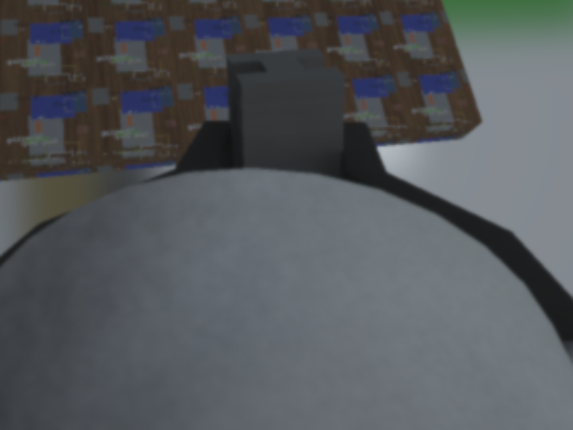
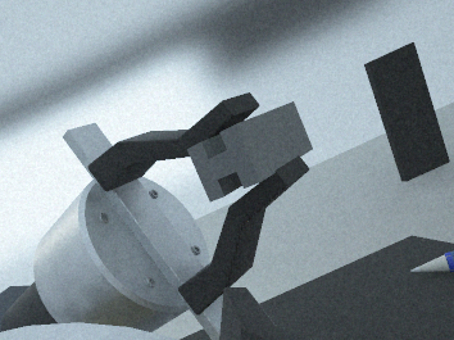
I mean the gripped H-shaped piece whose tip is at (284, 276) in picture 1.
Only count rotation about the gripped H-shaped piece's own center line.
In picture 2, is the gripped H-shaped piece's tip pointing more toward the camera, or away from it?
toward
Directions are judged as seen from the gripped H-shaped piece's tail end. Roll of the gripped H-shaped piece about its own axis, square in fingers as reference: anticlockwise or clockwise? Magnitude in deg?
15 degrees anticlockwise
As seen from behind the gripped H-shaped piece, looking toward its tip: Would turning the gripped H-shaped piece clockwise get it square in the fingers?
yes
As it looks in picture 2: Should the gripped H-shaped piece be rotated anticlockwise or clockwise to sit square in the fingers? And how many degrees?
15 degrees anticlockwise
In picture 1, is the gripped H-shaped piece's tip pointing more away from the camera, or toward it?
away
